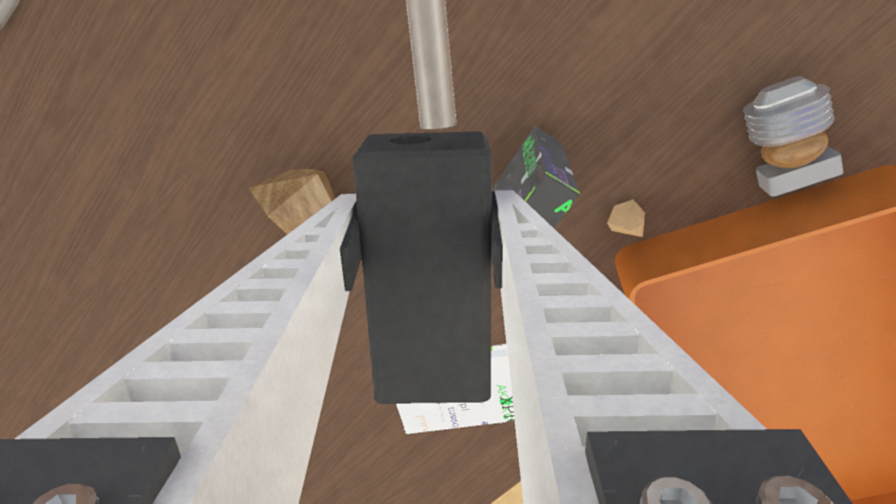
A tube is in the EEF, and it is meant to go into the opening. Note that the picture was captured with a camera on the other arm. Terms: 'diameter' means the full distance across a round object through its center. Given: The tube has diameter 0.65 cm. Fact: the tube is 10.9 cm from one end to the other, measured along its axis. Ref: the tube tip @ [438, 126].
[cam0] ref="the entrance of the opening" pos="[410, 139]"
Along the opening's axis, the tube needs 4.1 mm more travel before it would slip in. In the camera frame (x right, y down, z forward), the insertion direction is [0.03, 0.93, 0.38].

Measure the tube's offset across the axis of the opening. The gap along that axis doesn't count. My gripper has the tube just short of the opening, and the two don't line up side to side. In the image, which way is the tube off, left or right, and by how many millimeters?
Right, 5 mm
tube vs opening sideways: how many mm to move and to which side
5 mm, left
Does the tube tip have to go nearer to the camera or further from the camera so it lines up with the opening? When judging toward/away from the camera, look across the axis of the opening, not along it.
Further
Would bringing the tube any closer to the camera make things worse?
Yes
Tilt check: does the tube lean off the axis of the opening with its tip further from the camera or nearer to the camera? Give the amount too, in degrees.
Nearer, 3.3 degrees
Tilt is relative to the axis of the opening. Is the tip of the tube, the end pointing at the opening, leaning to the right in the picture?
Yes
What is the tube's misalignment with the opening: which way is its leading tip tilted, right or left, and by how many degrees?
Right, 3.9 degrees
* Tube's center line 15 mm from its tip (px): [429, 37]
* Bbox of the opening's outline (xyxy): [390, 135, 431, 144]
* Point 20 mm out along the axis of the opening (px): [405, 30]
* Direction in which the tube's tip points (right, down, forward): [0.10, 0.94, 0.33]
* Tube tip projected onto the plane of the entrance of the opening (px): [439, 149]
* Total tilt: 5.1 degrees
